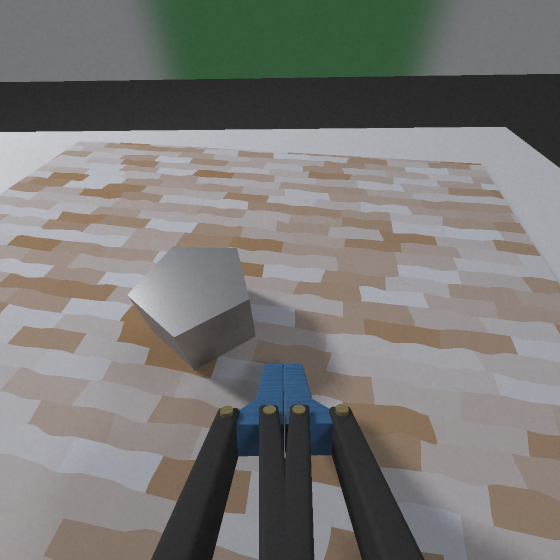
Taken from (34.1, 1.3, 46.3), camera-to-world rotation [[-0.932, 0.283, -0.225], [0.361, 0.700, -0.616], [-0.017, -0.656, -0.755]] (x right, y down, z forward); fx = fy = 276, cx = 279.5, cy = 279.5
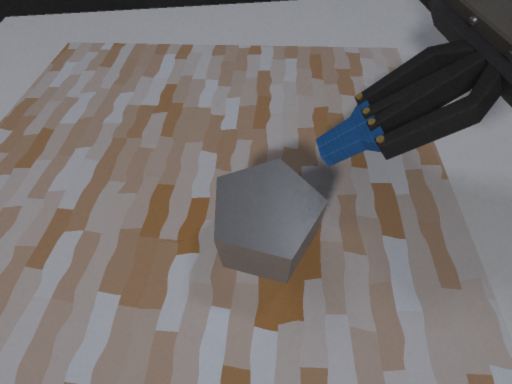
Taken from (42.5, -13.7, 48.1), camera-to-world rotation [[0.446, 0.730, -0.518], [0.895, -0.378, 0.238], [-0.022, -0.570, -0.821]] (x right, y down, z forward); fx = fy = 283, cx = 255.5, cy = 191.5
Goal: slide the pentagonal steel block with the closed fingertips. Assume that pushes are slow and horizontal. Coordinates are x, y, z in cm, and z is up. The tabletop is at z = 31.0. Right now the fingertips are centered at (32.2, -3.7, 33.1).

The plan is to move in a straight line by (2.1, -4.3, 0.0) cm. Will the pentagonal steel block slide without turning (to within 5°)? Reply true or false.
true
